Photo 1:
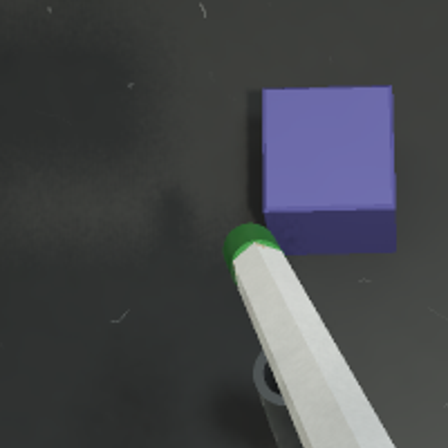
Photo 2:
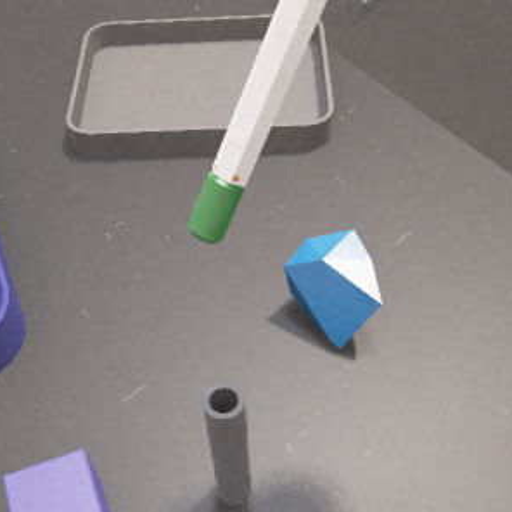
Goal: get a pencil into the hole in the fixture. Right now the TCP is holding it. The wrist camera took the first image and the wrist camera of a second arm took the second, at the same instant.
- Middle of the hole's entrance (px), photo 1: [287, 373]
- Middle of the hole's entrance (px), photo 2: [223, 400]
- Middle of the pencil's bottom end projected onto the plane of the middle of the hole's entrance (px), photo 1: [284, 372]
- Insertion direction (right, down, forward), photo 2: [0.04, 0.52, 0.85]
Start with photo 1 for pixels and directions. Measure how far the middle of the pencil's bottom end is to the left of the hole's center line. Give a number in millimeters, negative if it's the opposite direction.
+0.4
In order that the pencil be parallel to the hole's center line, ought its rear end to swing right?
No
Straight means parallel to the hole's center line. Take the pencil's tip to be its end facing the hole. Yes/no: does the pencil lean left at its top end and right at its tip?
no
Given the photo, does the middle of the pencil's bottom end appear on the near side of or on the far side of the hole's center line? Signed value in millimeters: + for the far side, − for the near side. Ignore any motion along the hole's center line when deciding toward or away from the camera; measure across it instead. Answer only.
+0.2
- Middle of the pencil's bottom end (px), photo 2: [203, 236]
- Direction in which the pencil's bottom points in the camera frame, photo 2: [-0.41, 0.75, 0.53]
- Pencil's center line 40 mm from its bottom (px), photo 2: [284, 43]
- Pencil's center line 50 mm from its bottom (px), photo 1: [294, 340]
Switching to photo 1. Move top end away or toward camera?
away
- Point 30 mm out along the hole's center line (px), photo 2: [216, 339]
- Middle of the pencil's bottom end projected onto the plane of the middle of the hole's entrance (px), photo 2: [223, 401]
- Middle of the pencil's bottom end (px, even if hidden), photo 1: [249, 249]
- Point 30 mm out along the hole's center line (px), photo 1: [273, 325]
